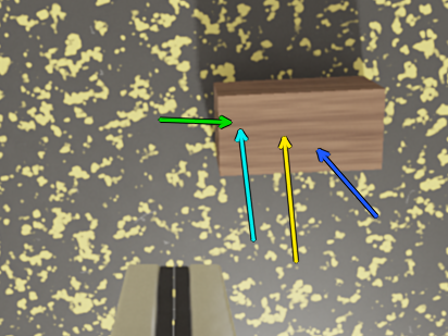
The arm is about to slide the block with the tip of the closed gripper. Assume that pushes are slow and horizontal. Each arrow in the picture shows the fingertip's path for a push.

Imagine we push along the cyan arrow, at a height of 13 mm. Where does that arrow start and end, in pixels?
From (253, 239) to (240, 131)

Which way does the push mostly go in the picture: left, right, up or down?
up

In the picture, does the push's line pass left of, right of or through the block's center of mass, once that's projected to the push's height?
Left of it

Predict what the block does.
It slides, and turns clockwise by about 40° (seen from above).
